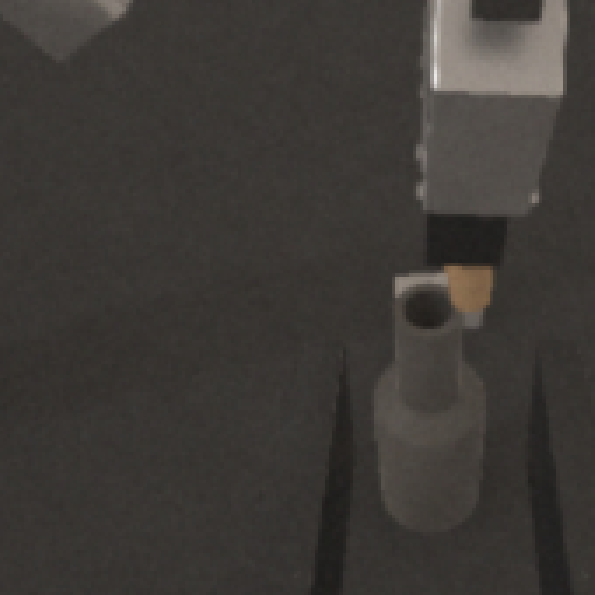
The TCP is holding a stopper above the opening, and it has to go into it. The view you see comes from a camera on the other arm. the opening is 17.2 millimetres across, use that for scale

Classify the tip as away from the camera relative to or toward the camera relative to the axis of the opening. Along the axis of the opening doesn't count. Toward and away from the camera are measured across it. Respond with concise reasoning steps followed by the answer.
Tip at (470, 297), opening at (428, 309)
Gap along the axis ≈ 2.1 mm
Pushed straight in, it lands at (470, 301)
Its miss has a component of 8.6 px away from the camera
Scale that way ≈ 2.25 px/mm
Offset = 8.6 / 2.25 = 3.8 mm
Answer: Away
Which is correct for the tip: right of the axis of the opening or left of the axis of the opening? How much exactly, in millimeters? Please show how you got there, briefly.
Tip at (470, 297), opening at (428, 309)
Gap along the axis ≈ 2.1 mm
Pushed straight in, it lands at (470, 301)
Its miss has a component of 42.2 px right
Scale that way ≈ 2.91 px/mm
Offset = 42.2 / 2.91 = 14.5 mm
Answer: Right, 14.5 mm
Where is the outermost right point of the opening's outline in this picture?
(453, 309)
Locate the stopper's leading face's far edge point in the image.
(470, 282)
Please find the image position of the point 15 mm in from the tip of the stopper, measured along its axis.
(468, 267)
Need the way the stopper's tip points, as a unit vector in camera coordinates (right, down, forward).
[0.07, 0.67, 0.74]
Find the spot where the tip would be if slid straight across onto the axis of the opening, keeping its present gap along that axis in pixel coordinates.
(428, 305)
